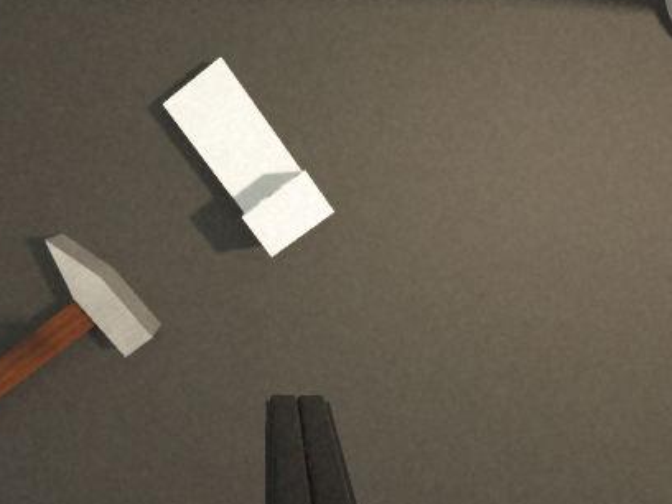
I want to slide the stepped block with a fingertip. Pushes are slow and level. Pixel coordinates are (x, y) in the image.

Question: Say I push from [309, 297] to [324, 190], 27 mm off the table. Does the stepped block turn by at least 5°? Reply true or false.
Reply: true
